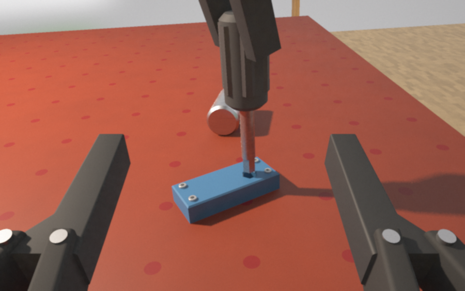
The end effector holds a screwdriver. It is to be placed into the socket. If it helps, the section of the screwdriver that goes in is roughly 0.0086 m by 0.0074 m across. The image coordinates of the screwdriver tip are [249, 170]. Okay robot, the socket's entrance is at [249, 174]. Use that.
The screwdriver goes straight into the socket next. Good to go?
Yes. It's lined up and straight, so guide it straight in.
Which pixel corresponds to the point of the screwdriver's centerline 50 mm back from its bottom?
[246, 96]
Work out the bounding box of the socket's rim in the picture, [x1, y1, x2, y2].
[243, 170, 255, 177]
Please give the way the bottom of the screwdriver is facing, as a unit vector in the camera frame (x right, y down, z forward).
[0.06, 0.88, 0.48]
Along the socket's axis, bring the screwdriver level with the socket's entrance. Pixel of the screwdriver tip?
[249, 174]
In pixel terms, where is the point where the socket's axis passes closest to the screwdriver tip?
[249, 170]
